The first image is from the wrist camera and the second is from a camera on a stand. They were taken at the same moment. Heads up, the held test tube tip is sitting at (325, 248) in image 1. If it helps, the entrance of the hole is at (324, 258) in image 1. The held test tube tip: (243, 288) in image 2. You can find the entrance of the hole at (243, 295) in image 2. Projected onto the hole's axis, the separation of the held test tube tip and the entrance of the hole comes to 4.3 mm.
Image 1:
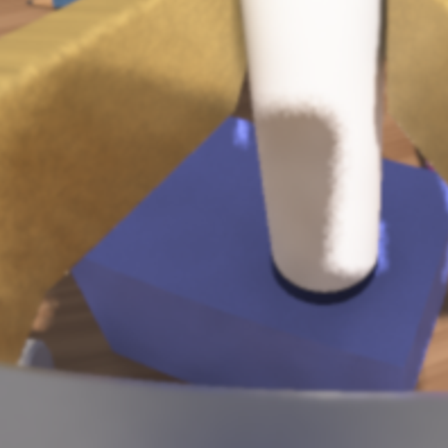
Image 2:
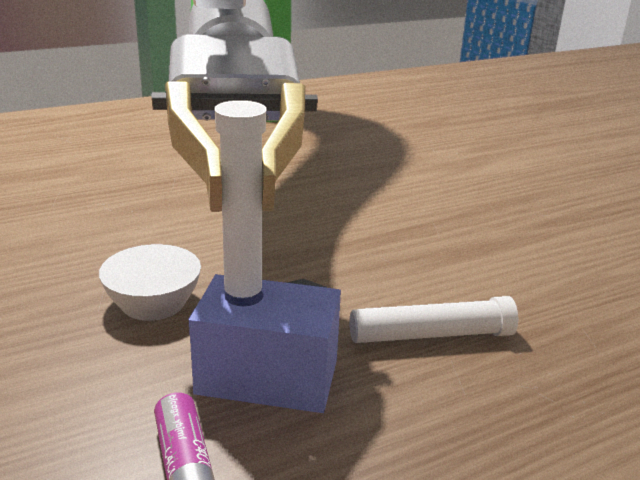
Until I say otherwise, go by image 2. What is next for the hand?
It's lined up and straight, so push it straight in.
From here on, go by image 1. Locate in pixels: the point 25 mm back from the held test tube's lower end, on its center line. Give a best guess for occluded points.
(321, 172)
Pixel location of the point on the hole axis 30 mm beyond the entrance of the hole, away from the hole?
(319, 168)
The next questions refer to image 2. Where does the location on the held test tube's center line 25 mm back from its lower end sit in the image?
(242, 249)
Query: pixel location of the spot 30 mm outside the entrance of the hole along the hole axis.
(243, 248)
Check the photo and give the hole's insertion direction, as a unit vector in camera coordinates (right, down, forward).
[-0.04, 0.88, 0.48]
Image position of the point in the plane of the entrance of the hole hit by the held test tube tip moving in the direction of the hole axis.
(243, 295)
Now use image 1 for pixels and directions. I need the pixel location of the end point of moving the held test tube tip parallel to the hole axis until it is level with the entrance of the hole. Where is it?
(325, 260)
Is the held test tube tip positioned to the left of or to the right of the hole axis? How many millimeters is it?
right, 0.3 mm
